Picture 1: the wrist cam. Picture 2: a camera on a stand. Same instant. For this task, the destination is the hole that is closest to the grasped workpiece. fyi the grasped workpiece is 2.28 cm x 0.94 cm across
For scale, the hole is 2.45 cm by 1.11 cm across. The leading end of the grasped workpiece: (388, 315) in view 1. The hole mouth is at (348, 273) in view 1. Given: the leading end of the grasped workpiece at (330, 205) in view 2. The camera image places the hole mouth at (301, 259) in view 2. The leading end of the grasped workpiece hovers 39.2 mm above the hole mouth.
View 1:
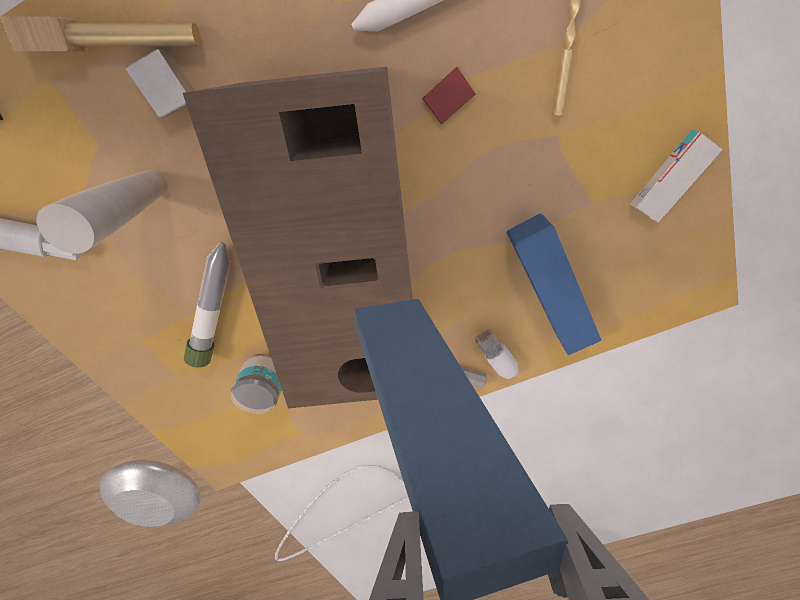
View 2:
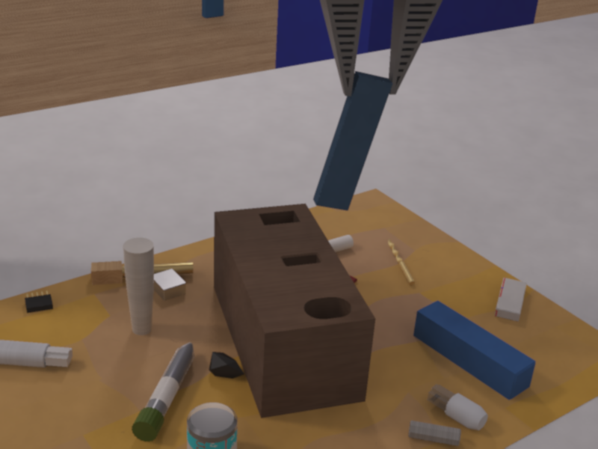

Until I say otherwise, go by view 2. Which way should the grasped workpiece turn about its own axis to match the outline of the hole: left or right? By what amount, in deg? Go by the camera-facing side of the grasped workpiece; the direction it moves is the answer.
Right, 4°
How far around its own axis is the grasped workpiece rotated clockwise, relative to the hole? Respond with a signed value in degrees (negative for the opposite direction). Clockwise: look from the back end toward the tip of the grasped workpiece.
4
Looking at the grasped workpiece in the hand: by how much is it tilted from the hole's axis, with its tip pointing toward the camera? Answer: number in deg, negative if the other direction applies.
5
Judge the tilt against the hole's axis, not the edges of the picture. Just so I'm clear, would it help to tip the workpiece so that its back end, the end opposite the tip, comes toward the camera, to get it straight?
Yes
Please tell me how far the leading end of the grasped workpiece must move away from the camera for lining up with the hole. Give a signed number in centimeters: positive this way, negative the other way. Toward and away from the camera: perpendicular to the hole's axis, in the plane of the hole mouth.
-0.7
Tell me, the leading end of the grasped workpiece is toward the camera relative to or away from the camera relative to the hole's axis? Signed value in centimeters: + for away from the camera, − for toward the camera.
0.7
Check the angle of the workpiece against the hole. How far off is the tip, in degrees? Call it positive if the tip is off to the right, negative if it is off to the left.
-13°
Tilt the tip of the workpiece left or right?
Right
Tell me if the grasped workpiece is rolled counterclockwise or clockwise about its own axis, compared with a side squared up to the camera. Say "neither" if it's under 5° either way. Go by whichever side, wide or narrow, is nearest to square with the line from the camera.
Counterclockwise
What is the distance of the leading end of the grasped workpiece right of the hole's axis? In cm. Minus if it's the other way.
1.6
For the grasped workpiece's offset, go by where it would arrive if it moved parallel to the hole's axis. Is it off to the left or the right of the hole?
right
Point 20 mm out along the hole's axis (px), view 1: (343, 296)
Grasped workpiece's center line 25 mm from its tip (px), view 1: (406, 356)
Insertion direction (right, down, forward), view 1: [-0.04, -0.50, 0.86]
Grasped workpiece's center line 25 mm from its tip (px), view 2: (342, 171)
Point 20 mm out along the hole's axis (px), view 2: (303, 233)
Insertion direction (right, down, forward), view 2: [-0.06, 0.86, 0.50]
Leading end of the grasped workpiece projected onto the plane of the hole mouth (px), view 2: (326, 255)
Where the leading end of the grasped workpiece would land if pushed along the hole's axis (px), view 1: (389, 266)
